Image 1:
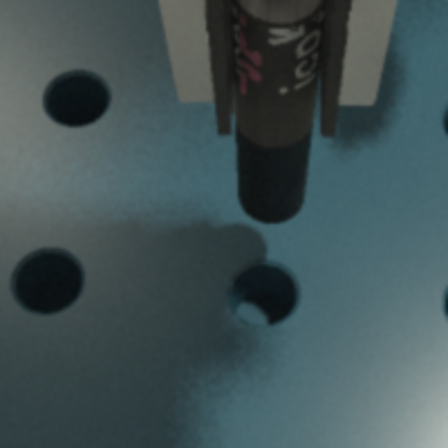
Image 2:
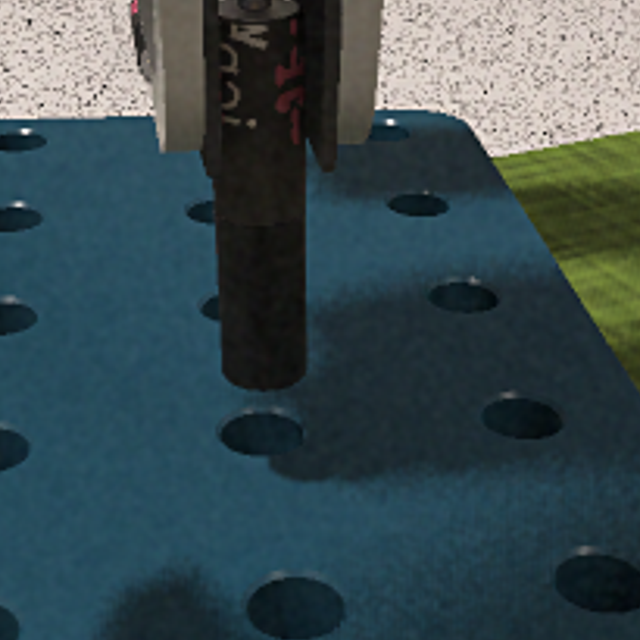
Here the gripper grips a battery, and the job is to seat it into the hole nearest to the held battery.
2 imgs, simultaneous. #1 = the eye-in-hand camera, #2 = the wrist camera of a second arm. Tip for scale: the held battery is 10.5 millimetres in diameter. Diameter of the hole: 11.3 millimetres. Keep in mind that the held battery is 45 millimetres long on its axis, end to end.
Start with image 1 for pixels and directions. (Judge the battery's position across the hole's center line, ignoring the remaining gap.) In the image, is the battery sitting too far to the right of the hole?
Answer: Yes
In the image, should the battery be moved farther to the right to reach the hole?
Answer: No
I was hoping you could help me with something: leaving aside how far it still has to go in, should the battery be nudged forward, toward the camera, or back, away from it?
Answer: forward
